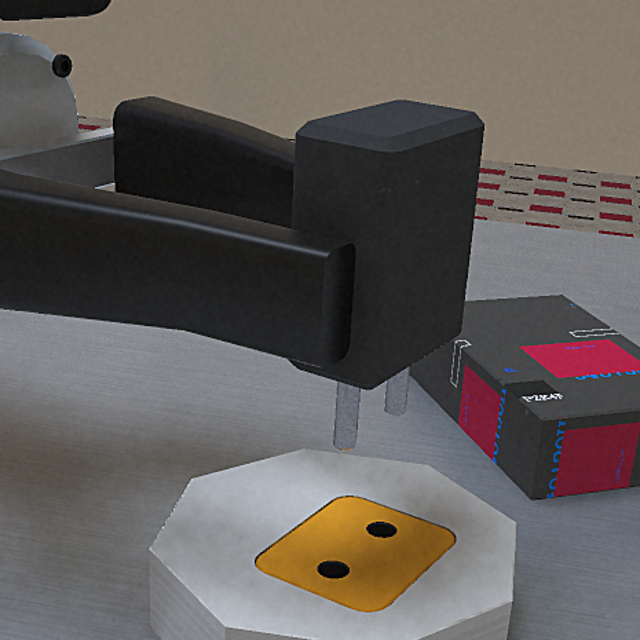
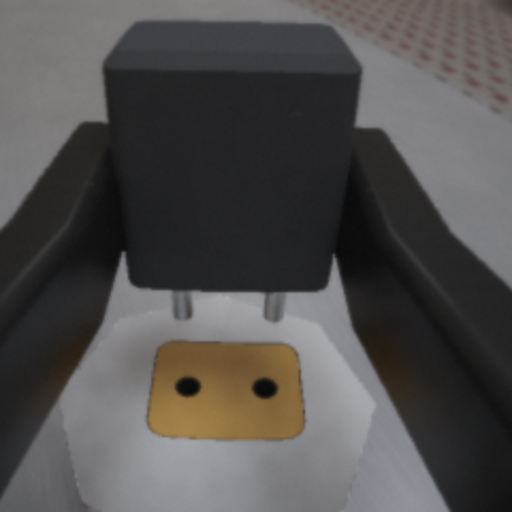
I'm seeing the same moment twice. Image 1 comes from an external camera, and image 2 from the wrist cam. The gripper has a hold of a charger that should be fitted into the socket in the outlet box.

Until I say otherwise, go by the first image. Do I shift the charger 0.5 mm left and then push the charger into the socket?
Yes. It's already straight, so go ahead.
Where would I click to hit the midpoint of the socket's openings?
(358, 549)
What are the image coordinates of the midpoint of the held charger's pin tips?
(370, 429)
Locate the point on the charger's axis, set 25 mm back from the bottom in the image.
(380, 307)
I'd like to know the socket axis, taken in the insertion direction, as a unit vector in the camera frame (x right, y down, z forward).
[-0.06, 0.90, 0.43]
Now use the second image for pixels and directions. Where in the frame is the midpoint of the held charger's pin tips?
(228, 316)
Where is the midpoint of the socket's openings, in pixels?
(226, 388)
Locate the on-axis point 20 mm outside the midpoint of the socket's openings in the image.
(227, 340)
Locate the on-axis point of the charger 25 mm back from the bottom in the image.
(229, 224)
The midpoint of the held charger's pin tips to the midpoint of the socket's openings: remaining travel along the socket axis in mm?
27.6 mm
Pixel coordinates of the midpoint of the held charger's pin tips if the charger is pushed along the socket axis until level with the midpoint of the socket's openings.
(226, 385)
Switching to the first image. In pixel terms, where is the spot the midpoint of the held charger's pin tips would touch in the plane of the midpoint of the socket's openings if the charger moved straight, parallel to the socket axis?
(360, 550)
